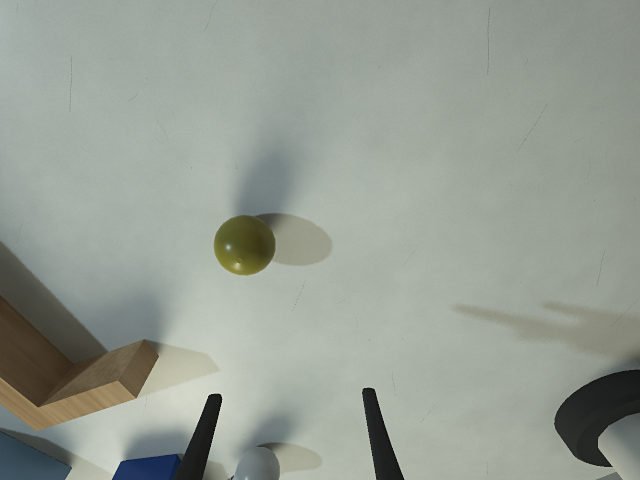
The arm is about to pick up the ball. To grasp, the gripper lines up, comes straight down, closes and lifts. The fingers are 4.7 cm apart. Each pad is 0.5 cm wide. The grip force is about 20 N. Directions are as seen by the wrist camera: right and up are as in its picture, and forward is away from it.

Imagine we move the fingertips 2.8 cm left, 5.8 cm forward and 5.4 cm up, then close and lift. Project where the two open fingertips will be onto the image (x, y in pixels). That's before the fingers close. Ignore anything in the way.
(202, 237) and (293, 234)

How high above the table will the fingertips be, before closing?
1.1 cm

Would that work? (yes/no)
yes

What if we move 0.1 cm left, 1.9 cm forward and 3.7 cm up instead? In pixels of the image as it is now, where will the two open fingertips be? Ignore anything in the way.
(233, 278) and (352, 275)
